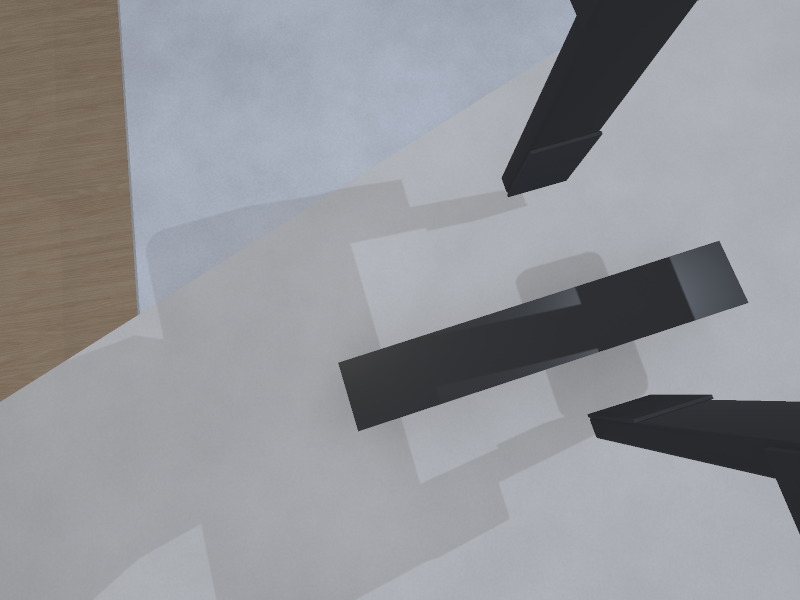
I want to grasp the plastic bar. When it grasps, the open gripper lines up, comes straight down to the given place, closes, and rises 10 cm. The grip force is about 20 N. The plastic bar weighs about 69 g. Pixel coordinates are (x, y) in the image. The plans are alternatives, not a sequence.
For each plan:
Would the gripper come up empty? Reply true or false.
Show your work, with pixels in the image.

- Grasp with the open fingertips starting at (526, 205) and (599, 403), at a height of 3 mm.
Way in: clear.
The fingers overlap it by 20 mm from their tips.
Width at the pads: 24 mm
Once gripped, the pads press on it head-on.
Weight: about 69 g
Center of mass: (536, 336), 17 mm horizontally from the middle of where it's gripped
The pads can hold that.
Answer: false

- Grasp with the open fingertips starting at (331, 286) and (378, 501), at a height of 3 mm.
Way in: clear.
The fingers overlap it by 20 mm from their tips.
Width at the pads: 23 mm
Once gripped, the pads press on it head-on.
Weight: about 69 g
Center of mass: (536, 336), 67 mm horizontally from the middle of where it's gripped
The pads can hold that.
Answer: false
